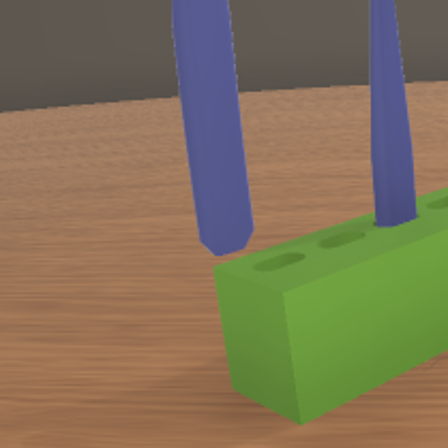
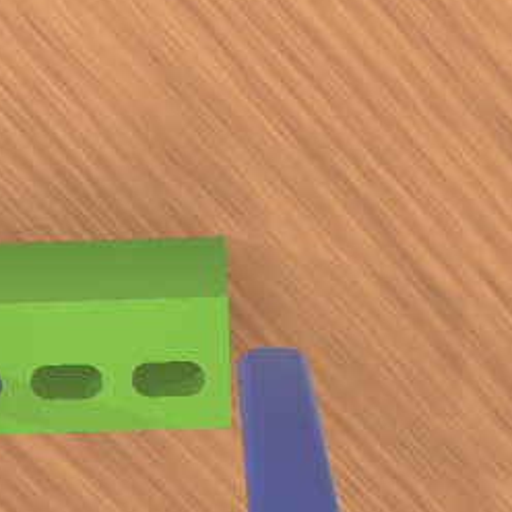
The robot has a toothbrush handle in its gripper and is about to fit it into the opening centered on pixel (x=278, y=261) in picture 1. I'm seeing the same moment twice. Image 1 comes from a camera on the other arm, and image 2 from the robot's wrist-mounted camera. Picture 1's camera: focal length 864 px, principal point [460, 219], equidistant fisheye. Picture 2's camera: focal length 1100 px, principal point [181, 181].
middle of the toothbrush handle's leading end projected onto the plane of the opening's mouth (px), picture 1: [235, 295]
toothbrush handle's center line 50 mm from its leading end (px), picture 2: [291, 497]
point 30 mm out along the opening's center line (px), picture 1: [266, 154]
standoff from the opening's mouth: 12 mm
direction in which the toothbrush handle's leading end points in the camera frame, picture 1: [0.06, 0.96, 0.29]
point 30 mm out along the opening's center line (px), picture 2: [164, 451]
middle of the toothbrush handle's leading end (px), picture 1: [229, 250]
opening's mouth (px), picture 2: [168, 379]

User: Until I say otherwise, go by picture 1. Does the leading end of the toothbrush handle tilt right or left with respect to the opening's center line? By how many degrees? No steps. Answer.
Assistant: right, 0.6°
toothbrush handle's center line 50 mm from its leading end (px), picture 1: [203, 45]

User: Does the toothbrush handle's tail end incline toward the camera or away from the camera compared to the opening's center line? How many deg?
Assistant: away, 0.7°

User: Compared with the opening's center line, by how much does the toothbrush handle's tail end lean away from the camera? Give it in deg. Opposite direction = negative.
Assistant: 0.7
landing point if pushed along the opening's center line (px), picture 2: [267, 331]

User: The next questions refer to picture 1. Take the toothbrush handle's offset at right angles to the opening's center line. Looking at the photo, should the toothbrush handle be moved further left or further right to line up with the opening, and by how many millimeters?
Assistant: Further right, 12 mm

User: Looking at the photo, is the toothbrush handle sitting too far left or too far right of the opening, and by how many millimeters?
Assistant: Too far left, 12 mm

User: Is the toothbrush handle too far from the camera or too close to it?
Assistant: Too close to the camera, by 21 mm.

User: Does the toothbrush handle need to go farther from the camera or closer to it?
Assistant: Farther from the camera, by 21 mm.
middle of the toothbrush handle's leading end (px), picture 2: [270, 356]

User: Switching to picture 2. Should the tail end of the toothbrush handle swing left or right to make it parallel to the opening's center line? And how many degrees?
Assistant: left, 0.1°
